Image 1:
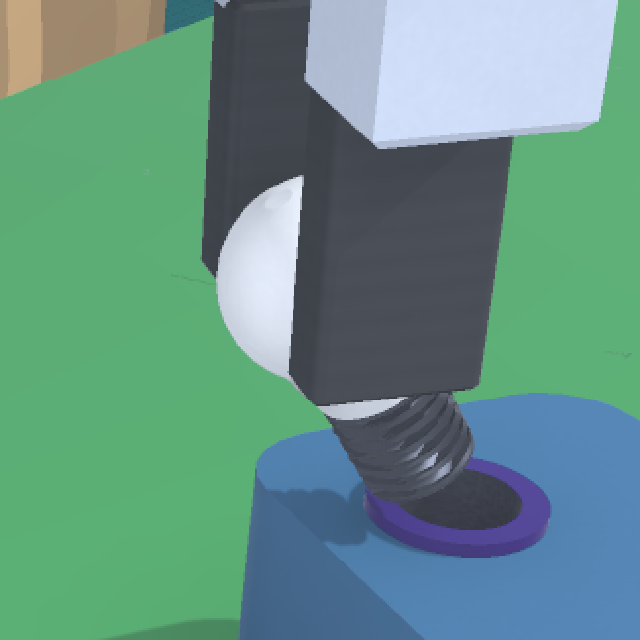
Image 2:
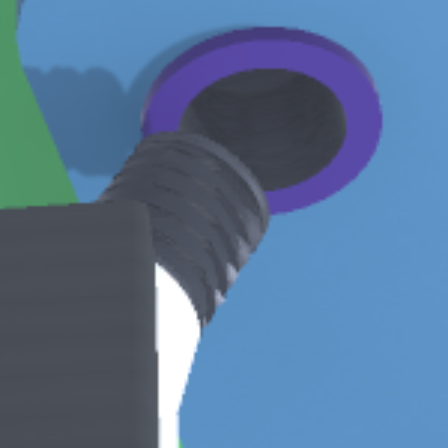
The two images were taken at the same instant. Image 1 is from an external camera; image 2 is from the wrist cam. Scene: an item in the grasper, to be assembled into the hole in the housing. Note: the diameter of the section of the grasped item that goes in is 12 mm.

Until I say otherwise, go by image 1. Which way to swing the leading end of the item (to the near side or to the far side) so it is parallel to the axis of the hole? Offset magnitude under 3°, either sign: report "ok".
Near side
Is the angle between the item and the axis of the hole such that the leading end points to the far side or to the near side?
Far side
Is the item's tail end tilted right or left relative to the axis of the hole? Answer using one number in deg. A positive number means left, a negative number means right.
27.9
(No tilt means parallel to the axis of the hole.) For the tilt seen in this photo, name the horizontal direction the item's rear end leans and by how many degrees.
Left, 27.9°
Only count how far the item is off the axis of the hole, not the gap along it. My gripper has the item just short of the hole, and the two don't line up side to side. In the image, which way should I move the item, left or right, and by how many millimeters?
Right, 4.2 mm
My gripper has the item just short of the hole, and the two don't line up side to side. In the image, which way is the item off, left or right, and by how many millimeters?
Left, 4.2 mm
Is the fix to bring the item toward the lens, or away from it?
Away from the lens, 2.7 mm.
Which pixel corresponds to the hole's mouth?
(457,497)
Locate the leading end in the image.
(420,462)
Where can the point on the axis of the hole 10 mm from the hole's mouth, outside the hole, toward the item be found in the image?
(472,411)
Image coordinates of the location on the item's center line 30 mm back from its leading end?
(297,235)
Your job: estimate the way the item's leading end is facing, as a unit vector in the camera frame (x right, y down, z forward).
[0.52, 0.66, 0.54]
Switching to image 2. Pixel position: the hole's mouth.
(262,132)
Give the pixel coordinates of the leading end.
(203,187)
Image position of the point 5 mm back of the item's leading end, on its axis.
(171,231)
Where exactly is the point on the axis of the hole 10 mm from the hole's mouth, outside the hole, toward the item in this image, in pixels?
(275,226)
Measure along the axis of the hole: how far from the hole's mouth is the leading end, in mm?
4.9 mm
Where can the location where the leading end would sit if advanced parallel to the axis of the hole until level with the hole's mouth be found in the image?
(198,142)
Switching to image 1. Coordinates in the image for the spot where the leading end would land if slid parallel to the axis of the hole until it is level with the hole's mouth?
(413,504)
